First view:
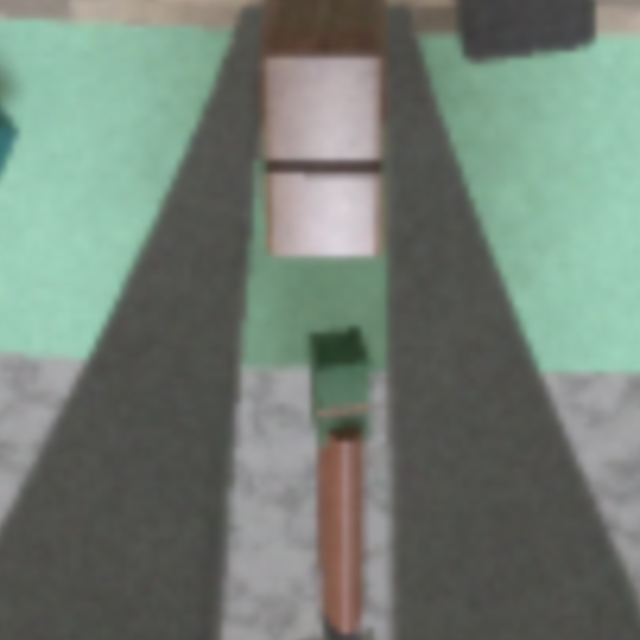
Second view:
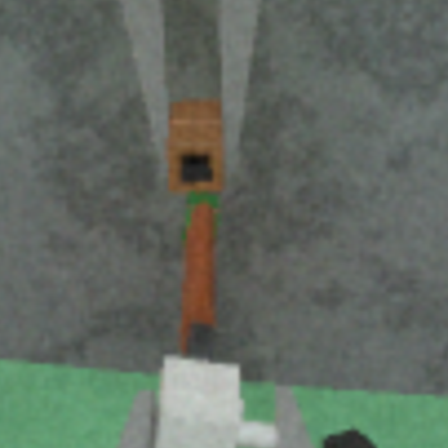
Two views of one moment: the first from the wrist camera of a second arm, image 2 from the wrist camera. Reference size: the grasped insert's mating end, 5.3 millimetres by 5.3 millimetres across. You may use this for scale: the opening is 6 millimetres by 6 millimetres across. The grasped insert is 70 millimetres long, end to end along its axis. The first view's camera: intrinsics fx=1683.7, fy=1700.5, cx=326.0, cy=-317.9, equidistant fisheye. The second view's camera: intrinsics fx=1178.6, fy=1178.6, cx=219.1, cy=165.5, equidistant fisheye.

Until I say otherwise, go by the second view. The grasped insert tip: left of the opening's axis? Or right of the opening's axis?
right
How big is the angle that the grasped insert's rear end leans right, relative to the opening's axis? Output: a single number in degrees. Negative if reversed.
0
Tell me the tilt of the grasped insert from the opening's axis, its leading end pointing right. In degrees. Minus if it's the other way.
0
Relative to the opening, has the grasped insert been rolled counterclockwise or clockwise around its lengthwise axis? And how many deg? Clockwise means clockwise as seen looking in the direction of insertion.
Unclear from this view: probably between 40 degrees clockwise and 1 degree clockwise. I'd look again from closer, or from another side.
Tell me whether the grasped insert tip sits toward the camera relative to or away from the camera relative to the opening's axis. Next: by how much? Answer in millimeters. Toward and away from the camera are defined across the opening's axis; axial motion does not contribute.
toward, 0.2 mm
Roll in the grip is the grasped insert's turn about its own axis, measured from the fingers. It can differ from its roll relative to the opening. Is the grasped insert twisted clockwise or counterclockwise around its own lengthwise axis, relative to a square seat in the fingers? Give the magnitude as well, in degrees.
Unclear from this view: somewhere between 46 degrees clockwise and 6 degrees clockwise. A closer look or another angle would help.
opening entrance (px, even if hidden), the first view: (325,219)
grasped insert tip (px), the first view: (339,347)
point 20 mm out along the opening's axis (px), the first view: (327,369)
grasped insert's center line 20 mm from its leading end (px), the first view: (340,476)
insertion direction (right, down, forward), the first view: [-0.01, -0.92, -0.40]
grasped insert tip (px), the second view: (201,206)
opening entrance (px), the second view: (195,168)
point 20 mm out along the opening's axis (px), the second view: (193,215)
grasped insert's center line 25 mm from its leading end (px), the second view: (199,275)
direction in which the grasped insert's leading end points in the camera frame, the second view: [0.00, -0.40, 0.92]
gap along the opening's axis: 16.8 mm
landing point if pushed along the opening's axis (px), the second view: (202,167)
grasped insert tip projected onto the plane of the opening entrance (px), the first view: (338,220)
